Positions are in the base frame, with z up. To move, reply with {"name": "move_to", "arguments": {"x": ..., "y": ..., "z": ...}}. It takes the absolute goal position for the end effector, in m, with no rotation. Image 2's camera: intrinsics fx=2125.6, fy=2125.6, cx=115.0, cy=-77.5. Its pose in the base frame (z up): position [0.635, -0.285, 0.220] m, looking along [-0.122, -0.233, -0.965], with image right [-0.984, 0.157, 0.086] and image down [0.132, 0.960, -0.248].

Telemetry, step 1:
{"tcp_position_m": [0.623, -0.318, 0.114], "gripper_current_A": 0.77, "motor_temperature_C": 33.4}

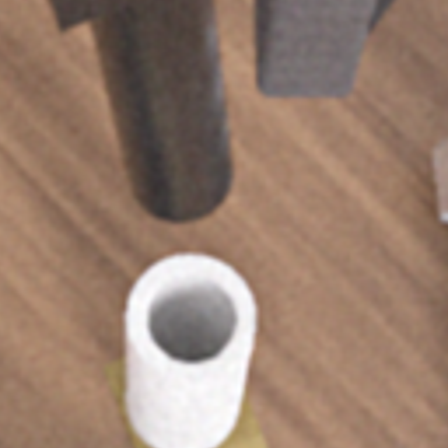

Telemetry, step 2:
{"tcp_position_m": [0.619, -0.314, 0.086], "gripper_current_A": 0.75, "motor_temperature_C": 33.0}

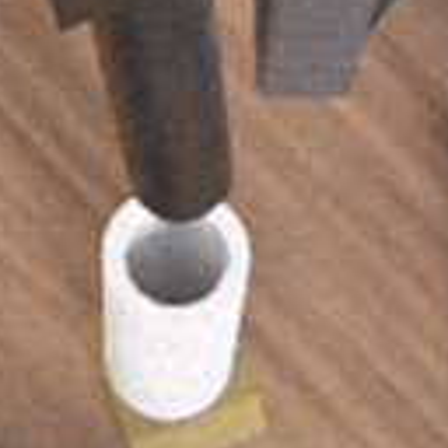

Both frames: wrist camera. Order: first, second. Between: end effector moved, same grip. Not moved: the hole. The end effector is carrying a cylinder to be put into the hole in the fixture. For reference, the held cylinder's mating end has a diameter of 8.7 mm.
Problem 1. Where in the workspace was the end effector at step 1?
[0.623, -0.318, 0.114]

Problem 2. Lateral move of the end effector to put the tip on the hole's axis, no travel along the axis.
{"name": "move_to", "arguments": {"x": 0.619, "y": -0.313, "z": 0.086}}

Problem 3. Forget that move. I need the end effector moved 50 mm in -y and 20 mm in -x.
{"name": "move_to", "arguments": {"x": 0.599, "y": -0.364, "z": 0.086}}

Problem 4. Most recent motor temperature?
33.0 C
